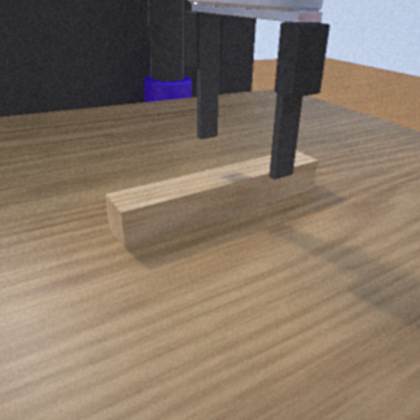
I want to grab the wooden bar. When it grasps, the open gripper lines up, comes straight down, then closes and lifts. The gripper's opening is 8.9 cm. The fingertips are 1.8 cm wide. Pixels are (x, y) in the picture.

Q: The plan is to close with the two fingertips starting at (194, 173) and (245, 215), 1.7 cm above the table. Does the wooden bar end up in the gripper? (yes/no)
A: yes
